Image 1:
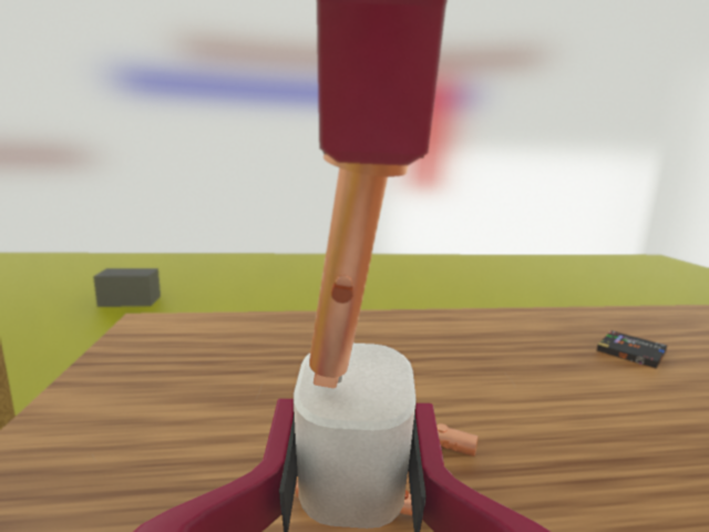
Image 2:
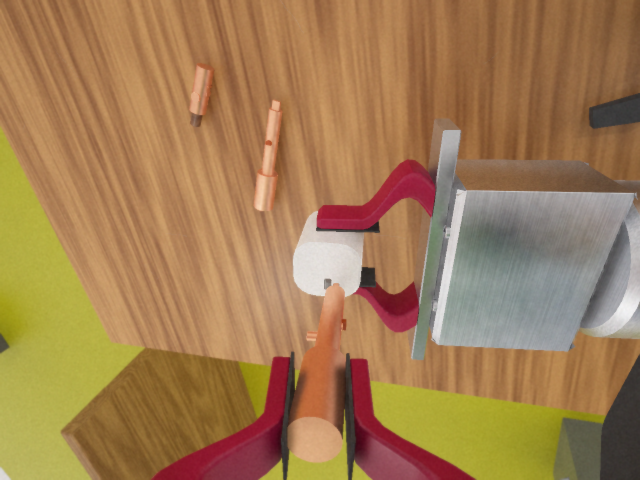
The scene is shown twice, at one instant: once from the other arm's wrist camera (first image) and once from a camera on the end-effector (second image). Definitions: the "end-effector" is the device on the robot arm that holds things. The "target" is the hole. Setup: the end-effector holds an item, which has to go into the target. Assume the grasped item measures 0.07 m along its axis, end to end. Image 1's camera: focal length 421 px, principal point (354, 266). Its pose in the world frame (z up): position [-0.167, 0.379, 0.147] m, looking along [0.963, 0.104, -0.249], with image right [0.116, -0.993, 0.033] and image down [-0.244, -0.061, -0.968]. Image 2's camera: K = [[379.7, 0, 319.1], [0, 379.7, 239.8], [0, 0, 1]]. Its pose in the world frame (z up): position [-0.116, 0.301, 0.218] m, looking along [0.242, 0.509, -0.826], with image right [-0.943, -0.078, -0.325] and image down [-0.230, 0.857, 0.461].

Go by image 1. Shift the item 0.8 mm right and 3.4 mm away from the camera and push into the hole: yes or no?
No. Swing the item's back end 8° left and 2° away from the camera, pivoting on its tip. Then make that move, and push it straight in.
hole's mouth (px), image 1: (328, 377)
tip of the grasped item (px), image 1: (325, 383)
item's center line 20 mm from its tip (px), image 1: (340, 301)
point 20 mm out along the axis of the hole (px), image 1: (328, 296)
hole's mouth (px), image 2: (327, 284)
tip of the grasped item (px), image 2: (336, 288)
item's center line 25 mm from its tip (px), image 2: (330, 324)
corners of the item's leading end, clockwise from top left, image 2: (333, 282), (339, 282), (338, 294), (332, 293)
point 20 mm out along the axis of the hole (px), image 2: (320, 317)
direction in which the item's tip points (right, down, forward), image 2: [0.11, -0.35, 0.93]
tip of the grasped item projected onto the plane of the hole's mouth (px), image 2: (336, 285)
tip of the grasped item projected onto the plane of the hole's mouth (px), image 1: (325, 389)
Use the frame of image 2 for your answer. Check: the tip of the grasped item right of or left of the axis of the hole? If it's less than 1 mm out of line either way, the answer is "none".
right
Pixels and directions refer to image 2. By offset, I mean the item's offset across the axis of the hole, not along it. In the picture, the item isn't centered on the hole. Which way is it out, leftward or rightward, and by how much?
Rightward, 3.5 mm
